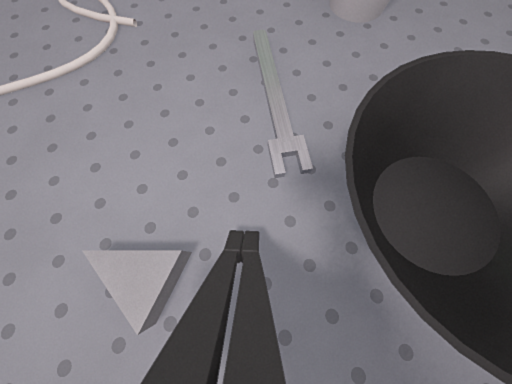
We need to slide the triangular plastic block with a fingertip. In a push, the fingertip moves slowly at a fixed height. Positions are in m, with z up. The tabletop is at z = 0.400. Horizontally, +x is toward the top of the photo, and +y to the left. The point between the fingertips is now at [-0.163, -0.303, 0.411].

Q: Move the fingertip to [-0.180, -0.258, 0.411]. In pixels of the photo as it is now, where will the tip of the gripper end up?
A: [171, 263]

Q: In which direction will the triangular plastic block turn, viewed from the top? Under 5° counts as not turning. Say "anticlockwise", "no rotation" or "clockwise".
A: anticlockwise
